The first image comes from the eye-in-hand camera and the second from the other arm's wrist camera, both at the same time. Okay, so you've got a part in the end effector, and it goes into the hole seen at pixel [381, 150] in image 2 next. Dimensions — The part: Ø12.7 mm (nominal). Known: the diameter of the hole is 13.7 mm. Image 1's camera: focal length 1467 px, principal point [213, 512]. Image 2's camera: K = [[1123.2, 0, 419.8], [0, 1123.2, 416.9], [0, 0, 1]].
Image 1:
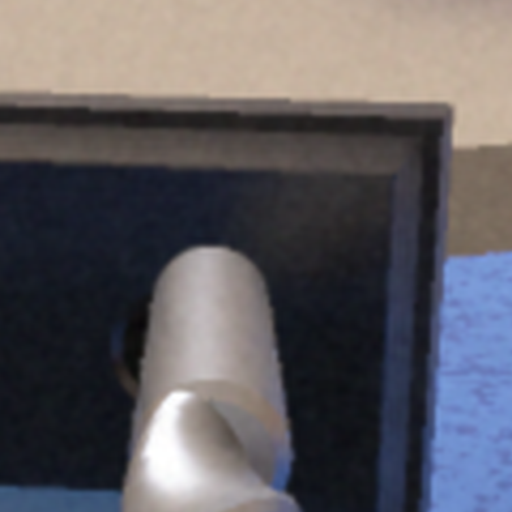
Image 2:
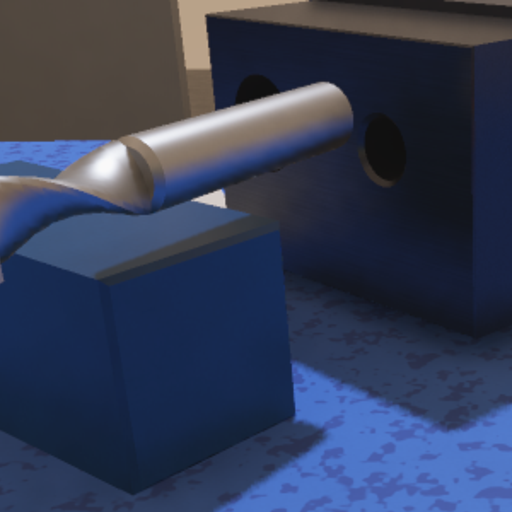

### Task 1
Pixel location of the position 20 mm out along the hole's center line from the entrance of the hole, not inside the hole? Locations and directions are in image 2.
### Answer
[308, 167]
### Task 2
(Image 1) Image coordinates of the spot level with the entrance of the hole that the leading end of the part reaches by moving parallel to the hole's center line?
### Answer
[250, 262]
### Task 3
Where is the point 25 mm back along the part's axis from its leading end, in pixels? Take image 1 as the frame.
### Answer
[210, 364]
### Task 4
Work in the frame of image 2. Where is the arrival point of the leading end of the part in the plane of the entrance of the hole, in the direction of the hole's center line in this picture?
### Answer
[412, 97]
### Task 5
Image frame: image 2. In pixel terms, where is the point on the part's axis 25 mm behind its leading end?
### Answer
[244, 141]
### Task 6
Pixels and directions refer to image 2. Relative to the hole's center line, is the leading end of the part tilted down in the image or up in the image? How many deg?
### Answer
4 degrees up
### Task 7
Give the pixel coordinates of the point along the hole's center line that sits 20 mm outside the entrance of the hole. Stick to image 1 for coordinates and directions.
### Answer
[126, 397]
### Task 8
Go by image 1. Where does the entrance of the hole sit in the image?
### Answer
[170, 352]
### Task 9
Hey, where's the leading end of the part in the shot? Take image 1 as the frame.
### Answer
[210, 301]
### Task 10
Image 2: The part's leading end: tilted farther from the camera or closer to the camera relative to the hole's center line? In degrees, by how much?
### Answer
13 degrees farther
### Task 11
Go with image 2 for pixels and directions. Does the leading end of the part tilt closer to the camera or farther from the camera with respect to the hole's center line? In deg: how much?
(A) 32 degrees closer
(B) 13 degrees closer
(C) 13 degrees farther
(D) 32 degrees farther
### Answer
C
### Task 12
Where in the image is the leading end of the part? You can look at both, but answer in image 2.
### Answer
[330, 114]
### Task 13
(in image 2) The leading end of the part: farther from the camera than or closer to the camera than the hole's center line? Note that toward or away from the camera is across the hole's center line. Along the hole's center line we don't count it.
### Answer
Closer
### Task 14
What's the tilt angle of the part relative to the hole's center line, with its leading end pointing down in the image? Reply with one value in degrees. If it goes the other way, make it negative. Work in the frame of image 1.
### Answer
0
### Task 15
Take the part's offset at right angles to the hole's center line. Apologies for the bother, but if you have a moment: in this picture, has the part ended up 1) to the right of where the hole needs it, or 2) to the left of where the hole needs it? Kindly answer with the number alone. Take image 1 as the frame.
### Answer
1
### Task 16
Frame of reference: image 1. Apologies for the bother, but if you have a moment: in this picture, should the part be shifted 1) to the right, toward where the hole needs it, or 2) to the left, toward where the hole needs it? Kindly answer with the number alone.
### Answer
2
